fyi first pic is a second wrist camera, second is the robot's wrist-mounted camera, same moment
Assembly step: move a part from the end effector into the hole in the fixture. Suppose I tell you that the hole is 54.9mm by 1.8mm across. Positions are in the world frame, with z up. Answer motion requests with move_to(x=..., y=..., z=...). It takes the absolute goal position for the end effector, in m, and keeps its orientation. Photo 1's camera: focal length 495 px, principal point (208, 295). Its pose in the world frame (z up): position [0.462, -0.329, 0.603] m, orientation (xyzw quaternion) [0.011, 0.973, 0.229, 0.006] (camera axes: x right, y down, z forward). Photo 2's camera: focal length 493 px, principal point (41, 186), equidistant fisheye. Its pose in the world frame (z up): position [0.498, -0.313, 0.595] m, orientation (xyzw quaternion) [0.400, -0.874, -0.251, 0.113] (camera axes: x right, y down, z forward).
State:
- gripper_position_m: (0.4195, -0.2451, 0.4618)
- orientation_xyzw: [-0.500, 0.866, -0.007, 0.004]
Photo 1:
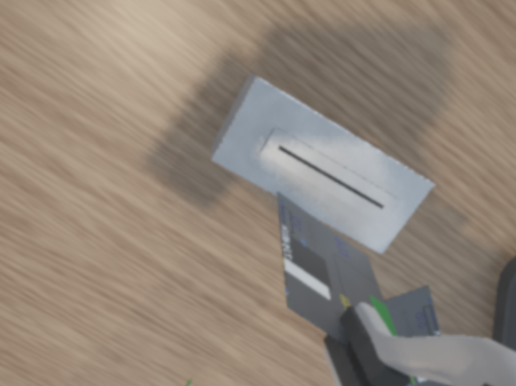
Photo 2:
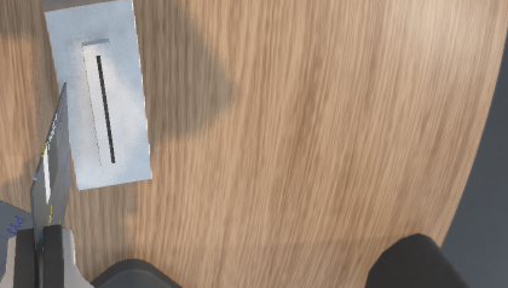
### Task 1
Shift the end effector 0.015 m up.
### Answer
move_to(x=0.4195, y=-0.2451, z=0.4768)

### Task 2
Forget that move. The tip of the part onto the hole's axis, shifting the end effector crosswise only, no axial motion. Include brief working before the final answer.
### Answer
Now at (0.4195, -0.2451, 0.4618)
Move by (-0.0023, -0.0210, 0.0000)
x: 0.4195 - 0.0023 = 0.4172
y: -0.2451 - 0.0210 = -0.2661
z: 0.4618 + 0.0000 = 0.4618
Answer: move_to(x=0.4172, y=-0.2661, z=0.4618)
